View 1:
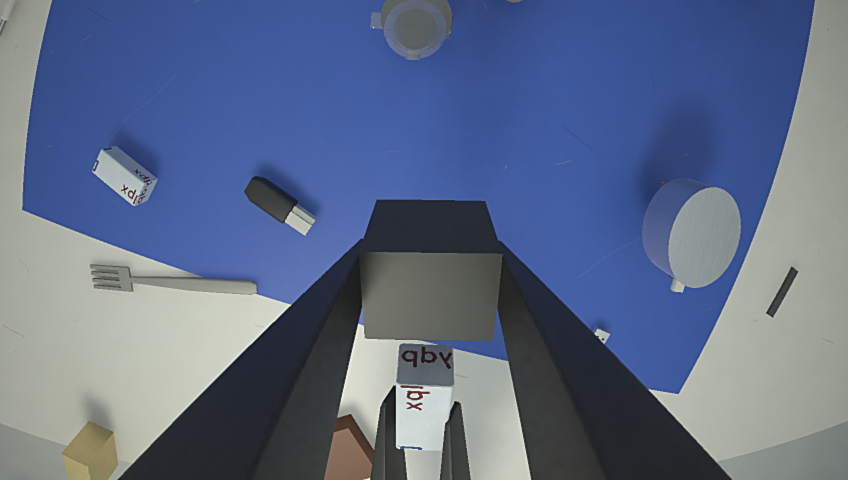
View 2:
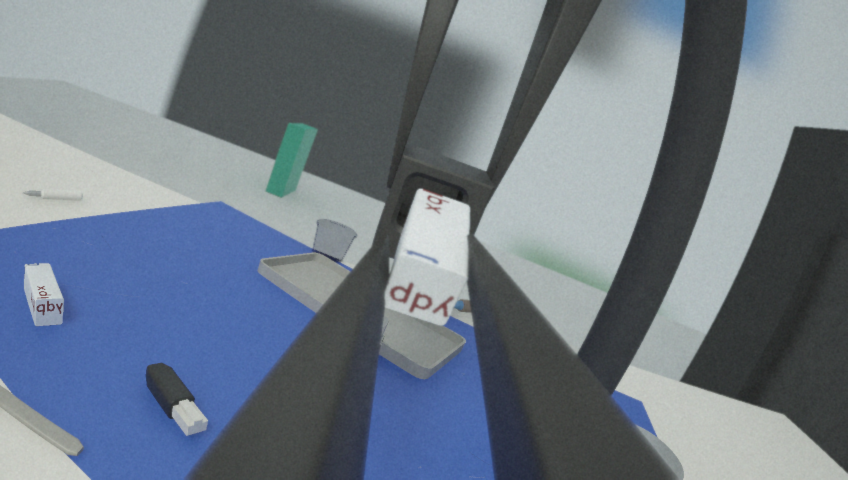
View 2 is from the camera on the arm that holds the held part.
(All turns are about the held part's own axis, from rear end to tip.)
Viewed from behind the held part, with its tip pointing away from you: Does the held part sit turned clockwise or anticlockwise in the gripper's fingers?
Clockwise
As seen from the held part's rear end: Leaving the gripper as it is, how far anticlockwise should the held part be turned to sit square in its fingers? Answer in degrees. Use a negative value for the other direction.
19
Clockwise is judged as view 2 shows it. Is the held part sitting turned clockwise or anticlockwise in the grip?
Clockwise
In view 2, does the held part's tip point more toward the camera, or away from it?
Away
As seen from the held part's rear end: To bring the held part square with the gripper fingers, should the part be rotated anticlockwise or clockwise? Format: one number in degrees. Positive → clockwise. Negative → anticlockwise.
-19
